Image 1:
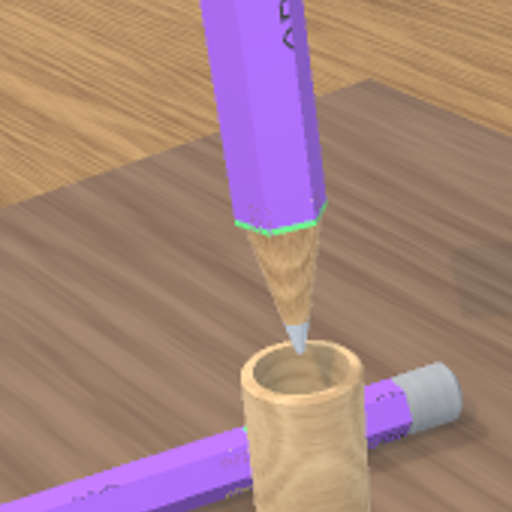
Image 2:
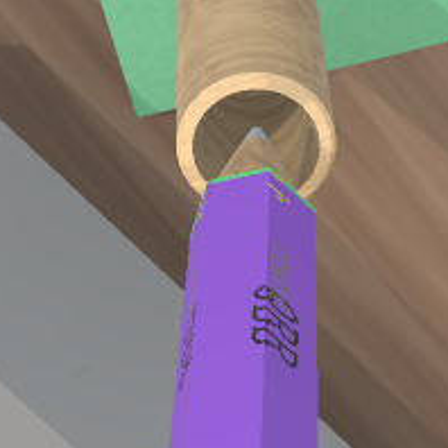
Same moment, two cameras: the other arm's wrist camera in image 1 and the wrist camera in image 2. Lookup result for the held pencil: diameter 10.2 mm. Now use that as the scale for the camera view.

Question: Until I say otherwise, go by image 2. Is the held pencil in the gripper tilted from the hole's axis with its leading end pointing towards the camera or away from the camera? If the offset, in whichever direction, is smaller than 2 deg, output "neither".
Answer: neither

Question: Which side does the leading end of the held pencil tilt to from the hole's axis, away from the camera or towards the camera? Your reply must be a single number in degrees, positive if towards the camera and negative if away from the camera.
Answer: -2

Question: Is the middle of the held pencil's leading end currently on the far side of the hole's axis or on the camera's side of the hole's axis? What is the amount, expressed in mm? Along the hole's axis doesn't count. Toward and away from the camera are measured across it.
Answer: 2.0 mm to the camera's side

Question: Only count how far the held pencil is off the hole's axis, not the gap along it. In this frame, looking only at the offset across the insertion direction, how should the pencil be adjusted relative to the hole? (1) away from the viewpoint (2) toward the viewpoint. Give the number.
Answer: 1

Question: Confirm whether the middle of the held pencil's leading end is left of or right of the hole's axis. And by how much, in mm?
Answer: 0.1 mm right

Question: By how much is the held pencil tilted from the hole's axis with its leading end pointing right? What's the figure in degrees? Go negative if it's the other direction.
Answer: +3

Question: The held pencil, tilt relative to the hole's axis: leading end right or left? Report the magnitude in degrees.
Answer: 3 deg right

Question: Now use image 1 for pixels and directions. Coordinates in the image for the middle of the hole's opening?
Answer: (301, 368)

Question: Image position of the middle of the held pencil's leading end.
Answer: (300, 351)

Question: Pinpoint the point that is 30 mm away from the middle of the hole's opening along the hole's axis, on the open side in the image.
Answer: (279, 108)

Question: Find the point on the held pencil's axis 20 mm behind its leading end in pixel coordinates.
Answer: (277, 182)

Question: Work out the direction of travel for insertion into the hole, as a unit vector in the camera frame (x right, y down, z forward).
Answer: [0.05, 0.76, 0.65]

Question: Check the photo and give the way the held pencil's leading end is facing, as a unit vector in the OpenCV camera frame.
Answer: [0.10, 0.77, 0.63]

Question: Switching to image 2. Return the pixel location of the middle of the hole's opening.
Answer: (256, 146)

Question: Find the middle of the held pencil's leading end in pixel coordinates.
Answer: (256, 132)

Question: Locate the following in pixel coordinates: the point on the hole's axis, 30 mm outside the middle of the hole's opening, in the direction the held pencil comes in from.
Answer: (268, 335)

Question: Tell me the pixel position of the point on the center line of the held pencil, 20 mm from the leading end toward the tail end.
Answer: (251, 244)

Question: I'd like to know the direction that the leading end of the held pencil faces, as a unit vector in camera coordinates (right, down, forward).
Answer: [0.07, -0.32, 0.94]

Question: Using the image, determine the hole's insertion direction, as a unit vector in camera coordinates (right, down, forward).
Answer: [0.02, -0.35, 0.94]

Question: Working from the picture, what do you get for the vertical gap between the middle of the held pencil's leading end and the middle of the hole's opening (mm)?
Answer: 1.1

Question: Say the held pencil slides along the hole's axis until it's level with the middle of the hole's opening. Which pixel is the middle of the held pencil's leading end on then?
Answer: (256, 126)

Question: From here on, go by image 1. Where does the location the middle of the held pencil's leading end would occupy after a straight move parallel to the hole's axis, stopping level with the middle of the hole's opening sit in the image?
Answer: (301, 359)
